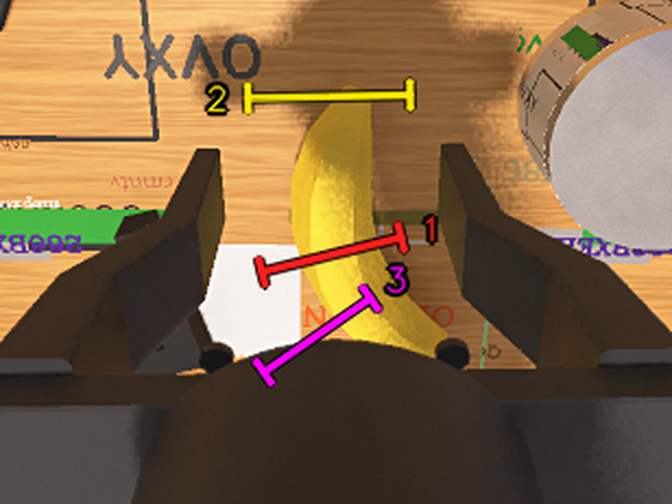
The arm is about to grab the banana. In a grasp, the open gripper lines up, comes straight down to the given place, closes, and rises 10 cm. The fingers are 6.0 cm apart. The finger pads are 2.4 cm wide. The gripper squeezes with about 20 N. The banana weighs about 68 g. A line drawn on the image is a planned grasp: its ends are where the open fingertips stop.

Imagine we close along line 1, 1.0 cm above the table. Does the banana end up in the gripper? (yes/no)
yes
